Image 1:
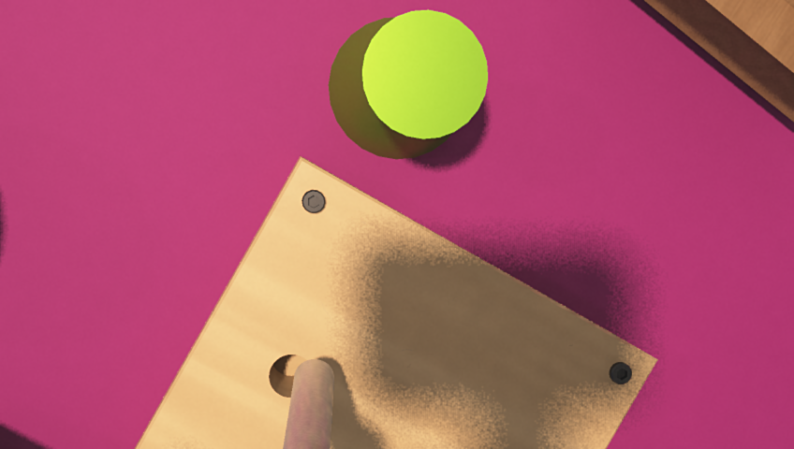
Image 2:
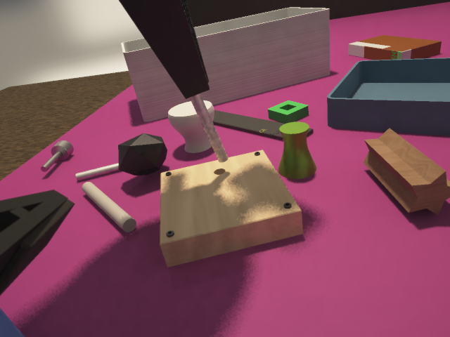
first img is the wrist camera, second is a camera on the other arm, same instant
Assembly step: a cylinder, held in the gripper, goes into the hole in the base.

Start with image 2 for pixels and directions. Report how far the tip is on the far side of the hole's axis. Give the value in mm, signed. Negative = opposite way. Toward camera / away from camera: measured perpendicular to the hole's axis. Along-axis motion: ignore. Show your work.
Image 2: tip at [223, 159], hole at [219, 171]
Image 1: tip at [314, 377], hole at [291, 376]
Let g be the gap along the axis, d the offset away from image 2's camera, and s the offset to the right in image 2
s ≈ 3.9 mm
In image 2 it looks 7.0 mm out along the axis: 0.87 g + 0.49 d - 0.01 s = 7.0
In image 1 it looks 3.7 mm across the axis (right is positive): -0.84 d + 0.54 s = 3.7
Solving: g = 9.2 mm, d = -1.9 mm
Answer: -1.9

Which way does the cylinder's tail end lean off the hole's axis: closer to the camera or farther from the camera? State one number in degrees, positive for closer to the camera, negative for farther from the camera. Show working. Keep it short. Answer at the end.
Tip at [223, 159]
30 mm back along its center line: [205, 118]
If it were straight, that would be at [215, 115]
The difference has a component of 0.7 px closer to the camera
At about 0.58 px/mm, that's 0.7 / 0.58 = 1.2 mm
Its tail end leans asin(1.2 / 30) = 2° that way, so its tip points farther from the camera
Answer: 2

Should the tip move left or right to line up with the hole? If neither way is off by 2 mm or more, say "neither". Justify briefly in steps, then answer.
Tip at [223, 159], hole at [219, 171]
Gap along the axis ≈ 9.1 mm
Pushed straight in, it lands at [225, 171]
Its miss has a component of 6.1 px right
Scale that way ≈ 1.54 px/mm
Offset = 6.1 / 1.54 = 4.0 mm
Answer: left

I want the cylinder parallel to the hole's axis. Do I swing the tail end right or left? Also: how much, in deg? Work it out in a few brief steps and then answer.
Tip at [223, 159]
30 mm back along its center line: [205, 118]
If it were straight, that would be at [215, 115]
The difference has a component of 10.2 px left
At about 1.7 px/mm, that's 10.2 / 1.7 = 6.0 mm
Its tail end leans asin(6.0 / 30) = 12° that way, so its tip points right
Answer: 12 deg right
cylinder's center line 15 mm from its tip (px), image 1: [309, 424]
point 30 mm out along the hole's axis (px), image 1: [291, 435]
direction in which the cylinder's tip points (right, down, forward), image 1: [-0.05, -0.28, 0.96]
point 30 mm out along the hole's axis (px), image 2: [211, 129]
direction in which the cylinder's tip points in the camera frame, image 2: [0.35, 0.79, 0.51]
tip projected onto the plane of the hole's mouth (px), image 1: [312, 362]
